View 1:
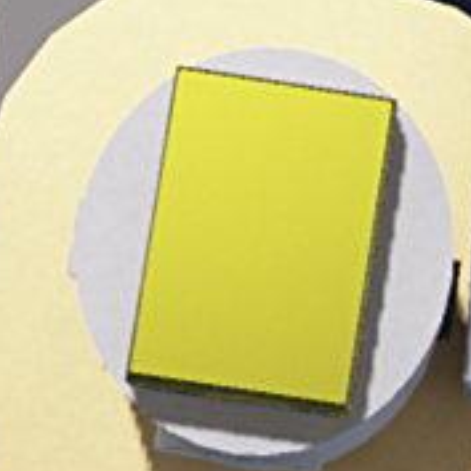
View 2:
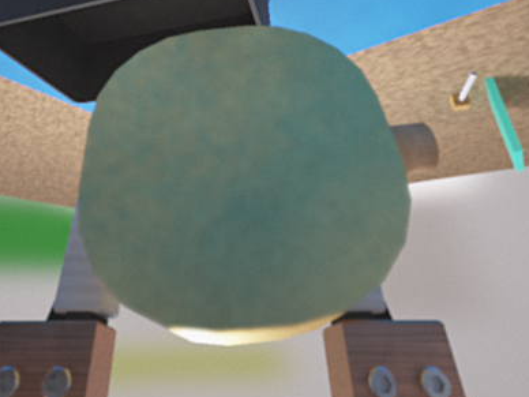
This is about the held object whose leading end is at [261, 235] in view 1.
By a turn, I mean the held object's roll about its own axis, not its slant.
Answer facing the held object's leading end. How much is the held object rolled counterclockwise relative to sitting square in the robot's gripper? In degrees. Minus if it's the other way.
-4.2

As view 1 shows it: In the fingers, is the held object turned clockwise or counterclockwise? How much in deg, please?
4.2° clockwise

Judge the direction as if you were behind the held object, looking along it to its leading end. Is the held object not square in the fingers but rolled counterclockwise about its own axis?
Yes
